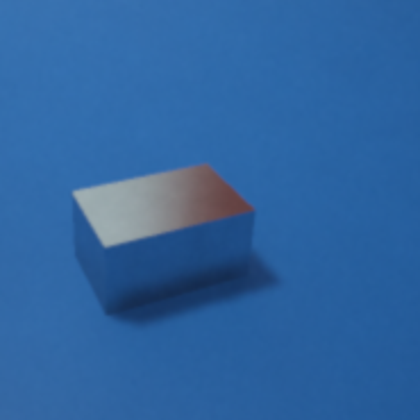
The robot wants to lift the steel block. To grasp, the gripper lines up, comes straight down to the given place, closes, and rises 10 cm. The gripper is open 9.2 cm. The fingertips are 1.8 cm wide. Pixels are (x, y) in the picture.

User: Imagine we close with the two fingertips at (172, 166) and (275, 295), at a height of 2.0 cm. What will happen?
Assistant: It's held firmly, and lifts cleanly.
